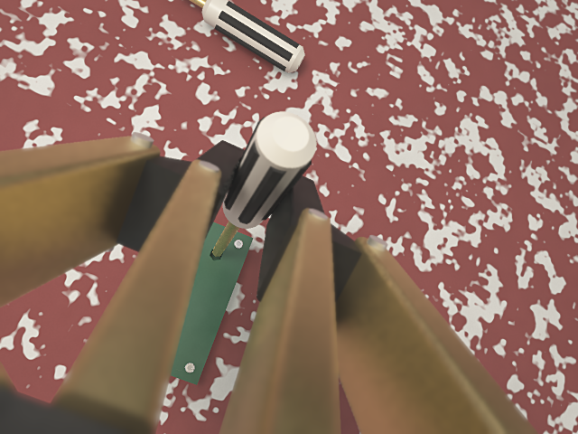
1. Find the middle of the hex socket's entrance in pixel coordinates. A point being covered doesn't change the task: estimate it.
x=216, y=254
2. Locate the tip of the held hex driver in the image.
x=217, y=252
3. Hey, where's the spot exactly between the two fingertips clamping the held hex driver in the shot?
x=255, y=188
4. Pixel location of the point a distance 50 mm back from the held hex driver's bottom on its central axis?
x=238, y=218
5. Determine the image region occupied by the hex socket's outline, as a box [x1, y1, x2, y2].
[210, 248, 222, 259]
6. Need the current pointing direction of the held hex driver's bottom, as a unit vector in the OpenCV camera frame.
[-0.28, 0.31, 0.91]
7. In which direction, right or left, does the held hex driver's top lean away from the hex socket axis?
right
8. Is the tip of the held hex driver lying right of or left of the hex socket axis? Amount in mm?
right, 0.2 mm
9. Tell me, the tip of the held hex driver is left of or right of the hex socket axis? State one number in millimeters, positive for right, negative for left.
0.2
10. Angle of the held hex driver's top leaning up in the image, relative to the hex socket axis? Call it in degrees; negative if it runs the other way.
3
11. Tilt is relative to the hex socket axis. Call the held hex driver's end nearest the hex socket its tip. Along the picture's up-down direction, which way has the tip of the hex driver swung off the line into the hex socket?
Downward
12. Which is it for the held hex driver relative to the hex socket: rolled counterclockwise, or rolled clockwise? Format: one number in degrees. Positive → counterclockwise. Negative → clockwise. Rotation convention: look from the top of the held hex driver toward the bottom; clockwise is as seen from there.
-1
